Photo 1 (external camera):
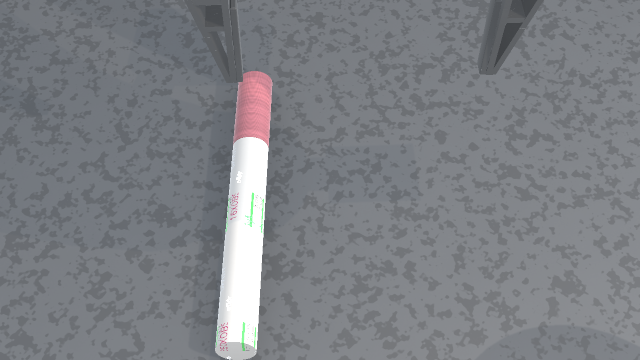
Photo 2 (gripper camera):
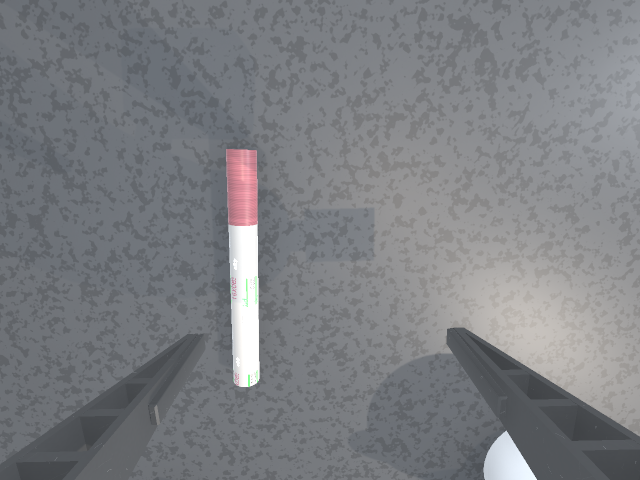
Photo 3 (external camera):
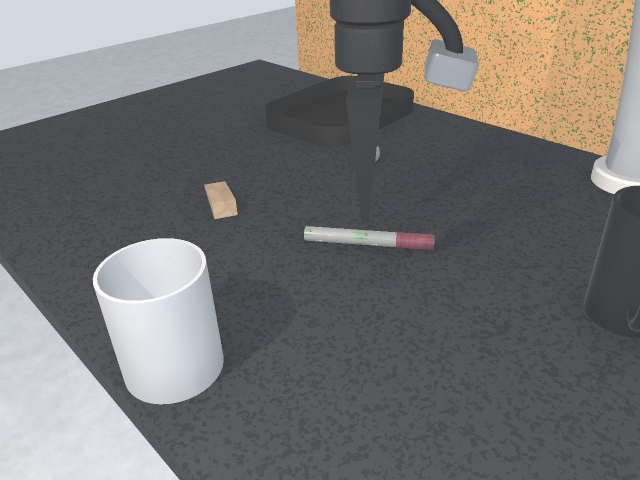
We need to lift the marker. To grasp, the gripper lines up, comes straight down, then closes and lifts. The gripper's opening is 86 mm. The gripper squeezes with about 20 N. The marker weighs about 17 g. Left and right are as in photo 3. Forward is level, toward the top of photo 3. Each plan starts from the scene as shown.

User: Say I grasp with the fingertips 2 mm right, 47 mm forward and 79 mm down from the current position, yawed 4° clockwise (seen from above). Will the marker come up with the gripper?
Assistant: Yes

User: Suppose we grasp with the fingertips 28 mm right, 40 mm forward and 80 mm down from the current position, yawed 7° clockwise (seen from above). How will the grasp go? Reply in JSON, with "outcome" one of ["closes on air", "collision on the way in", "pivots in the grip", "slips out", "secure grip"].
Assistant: {"outcome": "secure grip"}

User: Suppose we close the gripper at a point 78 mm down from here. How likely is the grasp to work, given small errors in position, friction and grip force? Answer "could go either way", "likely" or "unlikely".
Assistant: unlikely

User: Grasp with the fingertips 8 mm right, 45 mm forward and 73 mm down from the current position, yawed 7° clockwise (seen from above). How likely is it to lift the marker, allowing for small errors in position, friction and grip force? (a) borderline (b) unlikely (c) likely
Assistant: a

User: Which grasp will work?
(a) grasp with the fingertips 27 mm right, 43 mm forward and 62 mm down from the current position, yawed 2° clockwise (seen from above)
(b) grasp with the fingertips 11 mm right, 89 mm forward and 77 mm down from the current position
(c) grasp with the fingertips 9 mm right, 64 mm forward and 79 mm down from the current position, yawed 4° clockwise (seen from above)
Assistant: (c)

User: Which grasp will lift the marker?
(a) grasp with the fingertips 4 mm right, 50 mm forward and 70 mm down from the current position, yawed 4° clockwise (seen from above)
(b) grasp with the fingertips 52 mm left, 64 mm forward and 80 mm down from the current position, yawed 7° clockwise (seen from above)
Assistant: (b)
